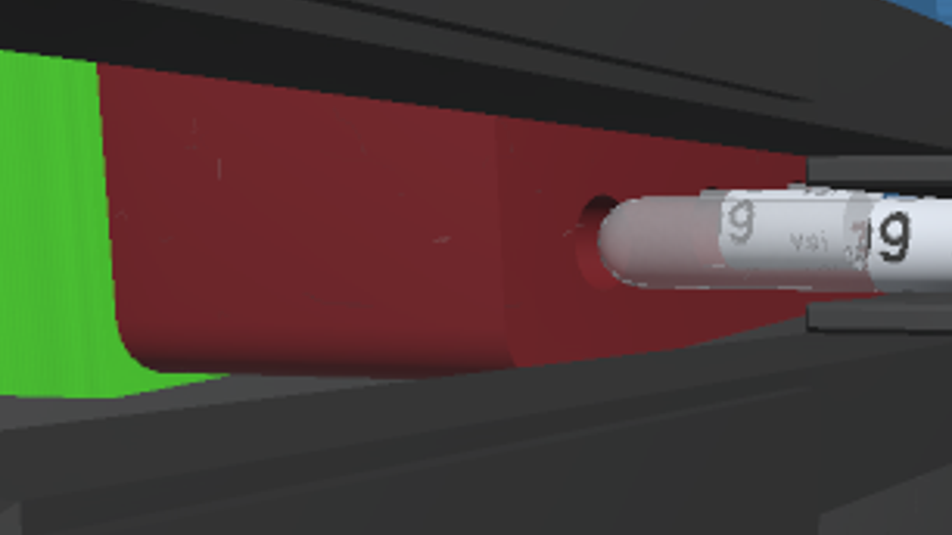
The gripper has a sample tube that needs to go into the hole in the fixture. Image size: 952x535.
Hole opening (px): (603, 242)
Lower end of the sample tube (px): (605, 242)
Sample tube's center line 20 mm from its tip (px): (793, 244)
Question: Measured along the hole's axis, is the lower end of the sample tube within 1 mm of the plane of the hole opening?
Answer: Yes
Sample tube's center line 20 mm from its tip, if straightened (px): (793, 243)
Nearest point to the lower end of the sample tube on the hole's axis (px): (605, 242)
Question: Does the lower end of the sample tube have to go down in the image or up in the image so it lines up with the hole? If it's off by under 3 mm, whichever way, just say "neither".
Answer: neither
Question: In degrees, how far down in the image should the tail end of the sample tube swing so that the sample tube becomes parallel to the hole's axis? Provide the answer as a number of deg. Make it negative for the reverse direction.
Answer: 0
